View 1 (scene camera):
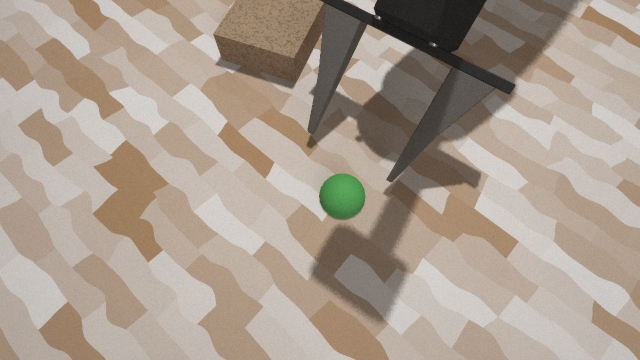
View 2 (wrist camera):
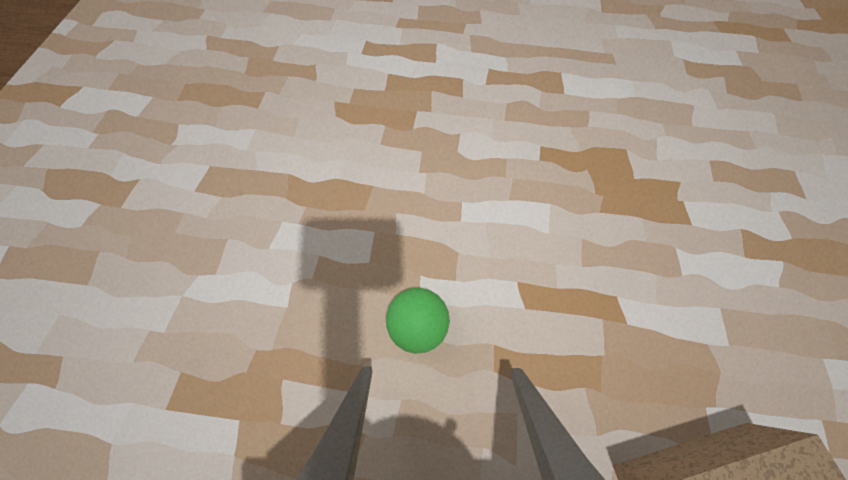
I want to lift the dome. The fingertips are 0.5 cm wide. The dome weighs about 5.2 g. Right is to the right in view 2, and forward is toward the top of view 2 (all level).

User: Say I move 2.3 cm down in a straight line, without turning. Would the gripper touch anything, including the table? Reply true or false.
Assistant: true
